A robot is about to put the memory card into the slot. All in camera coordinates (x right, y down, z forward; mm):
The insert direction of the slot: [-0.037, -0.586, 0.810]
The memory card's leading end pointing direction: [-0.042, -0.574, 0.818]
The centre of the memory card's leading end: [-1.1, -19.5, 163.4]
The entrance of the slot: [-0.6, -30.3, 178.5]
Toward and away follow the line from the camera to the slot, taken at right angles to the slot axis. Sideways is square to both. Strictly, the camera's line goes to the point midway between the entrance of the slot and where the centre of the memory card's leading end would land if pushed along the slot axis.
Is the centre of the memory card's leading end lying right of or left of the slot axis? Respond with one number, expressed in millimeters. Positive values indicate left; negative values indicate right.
1
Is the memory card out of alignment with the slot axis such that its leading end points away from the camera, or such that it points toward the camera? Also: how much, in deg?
1° away
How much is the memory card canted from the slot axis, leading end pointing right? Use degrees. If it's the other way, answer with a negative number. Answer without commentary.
0
